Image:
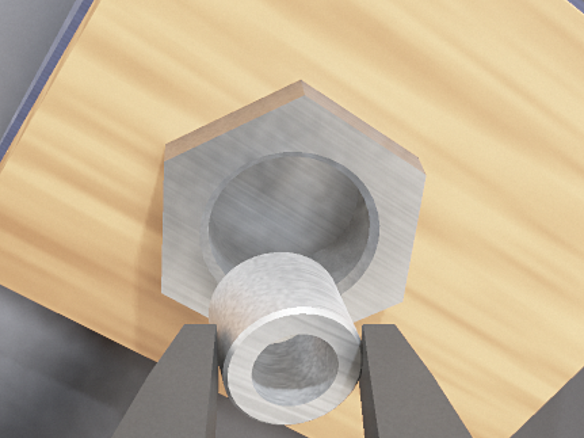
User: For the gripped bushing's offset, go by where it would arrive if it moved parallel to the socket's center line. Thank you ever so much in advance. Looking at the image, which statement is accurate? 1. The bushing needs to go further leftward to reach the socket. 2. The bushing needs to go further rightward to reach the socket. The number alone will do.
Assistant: 2
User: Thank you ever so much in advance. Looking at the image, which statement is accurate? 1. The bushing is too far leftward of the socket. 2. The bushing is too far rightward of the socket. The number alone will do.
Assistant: 1
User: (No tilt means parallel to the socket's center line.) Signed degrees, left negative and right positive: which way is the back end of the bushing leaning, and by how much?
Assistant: +7°
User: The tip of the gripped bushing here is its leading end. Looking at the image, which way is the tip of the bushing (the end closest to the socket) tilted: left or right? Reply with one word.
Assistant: left
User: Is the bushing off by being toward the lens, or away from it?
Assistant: Away from the lens, 11.9 mm.
